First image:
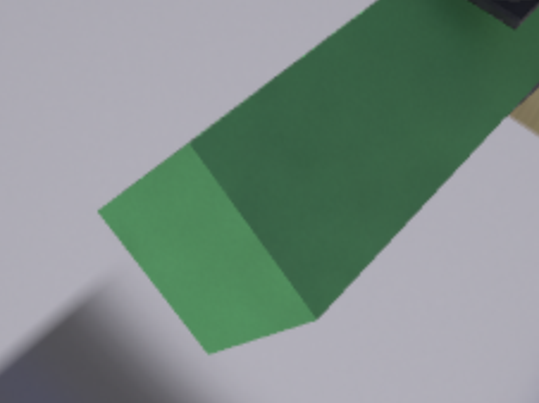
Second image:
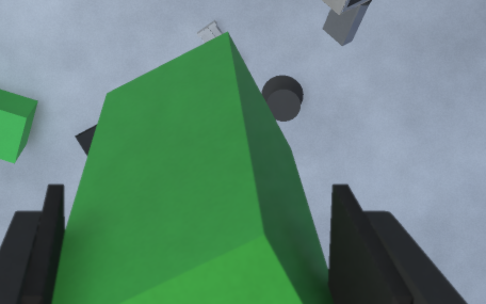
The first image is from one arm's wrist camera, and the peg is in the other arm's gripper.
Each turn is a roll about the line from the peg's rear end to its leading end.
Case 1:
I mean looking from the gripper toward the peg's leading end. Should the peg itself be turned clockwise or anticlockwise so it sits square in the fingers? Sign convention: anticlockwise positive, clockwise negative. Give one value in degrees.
-29
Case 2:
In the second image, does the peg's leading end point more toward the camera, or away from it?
away
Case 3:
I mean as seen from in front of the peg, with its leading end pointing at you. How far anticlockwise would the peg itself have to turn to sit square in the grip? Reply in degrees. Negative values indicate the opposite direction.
29
